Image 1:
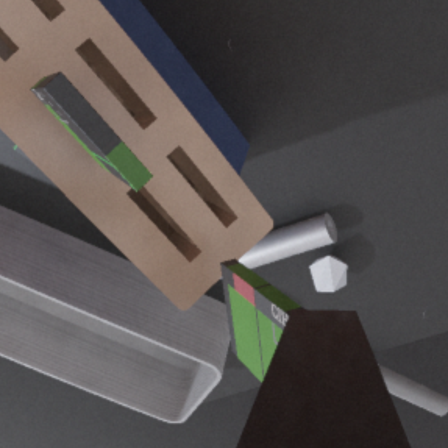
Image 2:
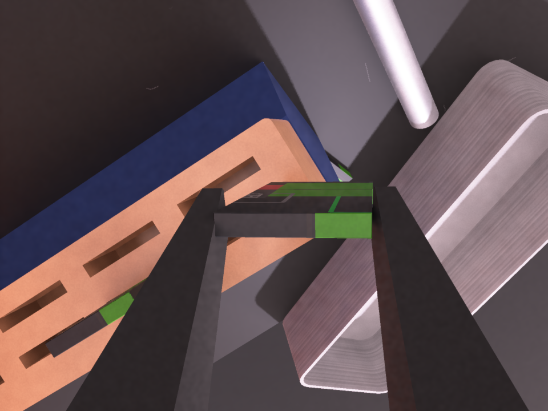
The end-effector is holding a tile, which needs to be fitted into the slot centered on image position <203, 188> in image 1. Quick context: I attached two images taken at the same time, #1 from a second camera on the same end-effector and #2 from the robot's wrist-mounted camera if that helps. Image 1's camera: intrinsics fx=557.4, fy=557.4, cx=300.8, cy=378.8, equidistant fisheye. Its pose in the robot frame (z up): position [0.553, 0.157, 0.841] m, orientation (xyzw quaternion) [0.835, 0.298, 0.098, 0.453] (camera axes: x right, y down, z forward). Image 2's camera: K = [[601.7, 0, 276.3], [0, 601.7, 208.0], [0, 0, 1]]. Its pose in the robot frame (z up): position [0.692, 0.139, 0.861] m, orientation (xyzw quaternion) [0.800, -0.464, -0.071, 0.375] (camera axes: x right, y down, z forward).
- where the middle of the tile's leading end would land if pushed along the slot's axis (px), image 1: (218, 292)
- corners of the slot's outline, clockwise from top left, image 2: (176, 204), (252, 155), (261, 169), (184, 217)

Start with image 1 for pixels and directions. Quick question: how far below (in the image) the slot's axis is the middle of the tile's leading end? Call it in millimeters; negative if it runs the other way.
41.0

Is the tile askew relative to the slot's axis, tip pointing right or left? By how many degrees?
0°
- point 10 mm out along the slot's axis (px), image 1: (214, 193)

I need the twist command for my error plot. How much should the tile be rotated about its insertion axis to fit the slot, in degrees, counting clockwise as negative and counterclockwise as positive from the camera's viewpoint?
31°

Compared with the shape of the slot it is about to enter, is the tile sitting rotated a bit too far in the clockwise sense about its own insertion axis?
Yes
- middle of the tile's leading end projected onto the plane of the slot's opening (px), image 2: (324, 185)

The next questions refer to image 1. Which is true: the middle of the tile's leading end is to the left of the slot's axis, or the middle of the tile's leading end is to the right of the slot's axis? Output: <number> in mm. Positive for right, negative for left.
3.0

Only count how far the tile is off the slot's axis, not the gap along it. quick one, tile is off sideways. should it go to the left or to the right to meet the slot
to the left
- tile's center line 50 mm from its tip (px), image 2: (305, 208)
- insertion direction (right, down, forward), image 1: [-0.50, -0.46, 0.73]
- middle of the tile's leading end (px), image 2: (321, 189)
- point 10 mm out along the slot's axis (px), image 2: (211, 189)
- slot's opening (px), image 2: (218, 187)
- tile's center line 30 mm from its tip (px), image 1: (271, 340)
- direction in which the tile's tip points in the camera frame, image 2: [0.16, -0.13, 0.98]
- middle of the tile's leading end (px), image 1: (233, 306)
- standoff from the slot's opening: 14.2 mm
